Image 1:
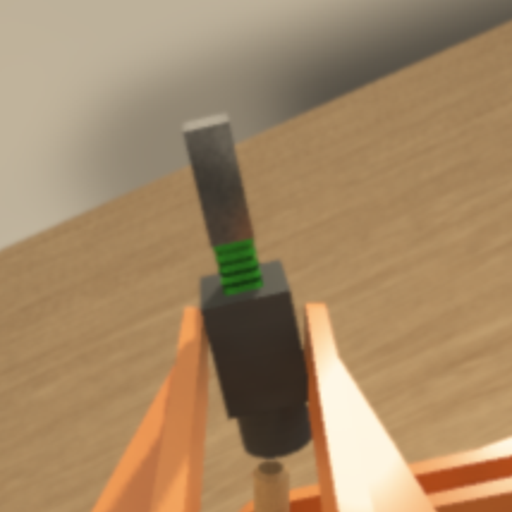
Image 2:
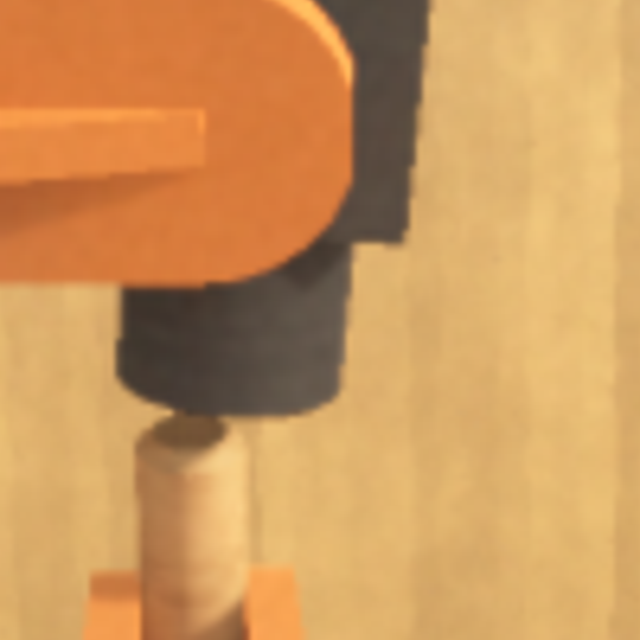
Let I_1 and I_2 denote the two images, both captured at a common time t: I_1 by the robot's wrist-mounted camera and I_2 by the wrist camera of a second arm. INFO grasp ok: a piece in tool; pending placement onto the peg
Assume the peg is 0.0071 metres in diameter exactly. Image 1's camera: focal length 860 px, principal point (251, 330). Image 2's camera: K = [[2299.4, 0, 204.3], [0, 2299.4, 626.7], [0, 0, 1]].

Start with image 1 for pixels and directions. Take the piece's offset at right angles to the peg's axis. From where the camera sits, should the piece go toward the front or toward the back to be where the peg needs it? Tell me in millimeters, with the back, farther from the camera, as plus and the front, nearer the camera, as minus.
-2.7 mm
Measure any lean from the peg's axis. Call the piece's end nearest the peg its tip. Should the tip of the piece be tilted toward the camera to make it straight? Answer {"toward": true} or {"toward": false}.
{"toward": false}
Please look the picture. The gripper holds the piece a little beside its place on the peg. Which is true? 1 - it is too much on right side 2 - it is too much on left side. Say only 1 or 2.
1
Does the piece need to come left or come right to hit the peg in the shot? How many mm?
Left, 1.6 mm
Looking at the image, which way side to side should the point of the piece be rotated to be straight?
Left
